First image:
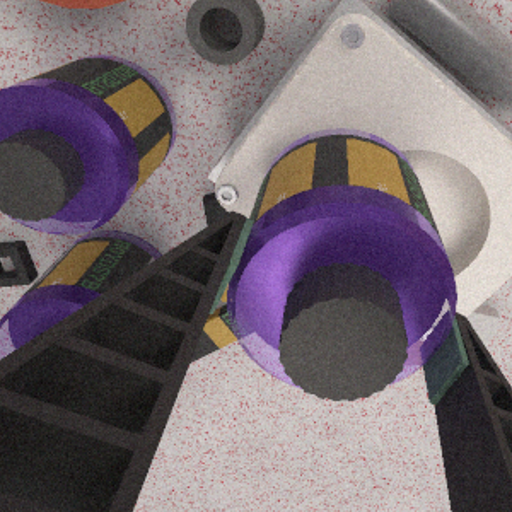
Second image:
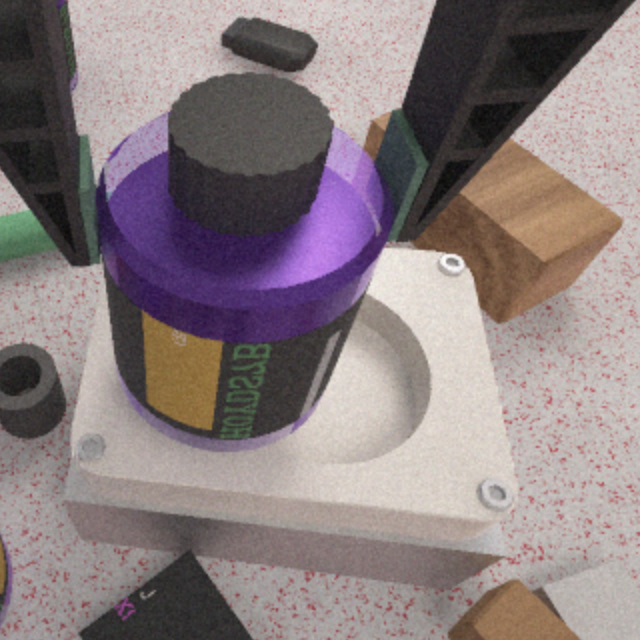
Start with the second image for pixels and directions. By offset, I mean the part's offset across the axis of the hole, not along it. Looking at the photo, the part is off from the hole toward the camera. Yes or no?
Yes
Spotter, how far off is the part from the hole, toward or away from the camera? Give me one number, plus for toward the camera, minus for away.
+10.0 mm
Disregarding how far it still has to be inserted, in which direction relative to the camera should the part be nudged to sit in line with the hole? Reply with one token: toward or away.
away
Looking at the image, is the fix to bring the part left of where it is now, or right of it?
The fix is to bring it right.
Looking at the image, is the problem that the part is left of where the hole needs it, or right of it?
It's left of it.
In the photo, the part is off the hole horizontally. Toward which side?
The left side
